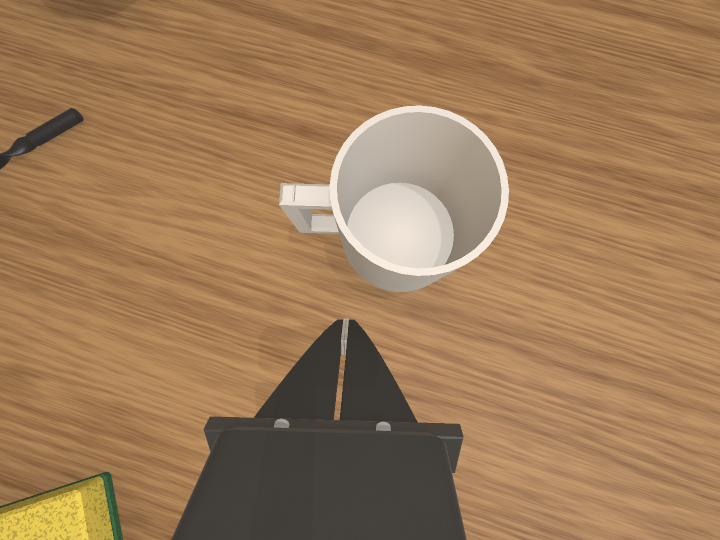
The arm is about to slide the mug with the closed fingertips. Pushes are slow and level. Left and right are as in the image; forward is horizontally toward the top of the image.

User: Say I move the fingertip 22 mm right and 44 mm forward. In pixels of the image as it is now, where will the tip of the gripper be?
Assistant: (384, 246)

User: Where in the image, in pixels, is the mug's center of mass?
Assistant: (396, 219)

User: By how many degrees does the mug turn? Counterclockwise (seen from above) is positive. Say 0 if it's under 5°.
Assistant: 0

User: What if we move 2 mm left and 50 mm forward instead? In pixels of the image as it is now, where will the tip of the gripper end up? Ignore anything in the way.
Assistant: (344, 236)

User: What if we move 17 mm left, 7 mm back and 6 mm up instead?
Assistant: (313, 338)

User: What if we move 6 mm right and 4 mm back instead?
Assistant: (356, 331)

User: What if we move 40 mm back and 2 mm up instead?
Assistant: (345, 402)
